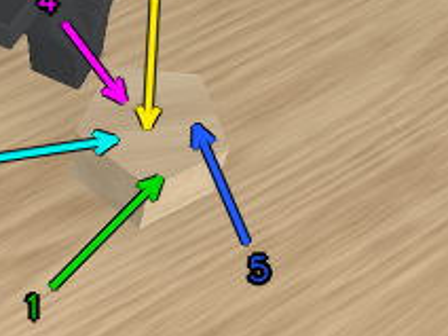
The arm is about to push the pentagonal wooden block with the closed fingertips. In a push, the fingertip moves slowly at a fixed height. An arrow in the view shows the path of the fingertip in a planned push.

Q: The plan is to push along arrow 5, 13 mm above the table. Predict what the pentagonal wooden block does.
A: It slides, and turns counterclockwise by about 40° (seen from above).

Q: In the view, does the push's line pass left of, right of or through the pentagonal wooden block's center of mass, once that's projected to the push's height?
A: Right of it

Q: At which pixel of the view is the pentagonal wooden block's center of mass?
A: (147, 143)

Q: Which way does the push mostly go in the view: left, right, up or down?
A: up

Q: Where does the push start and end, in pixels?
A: From (246, 241) to (196, 127)
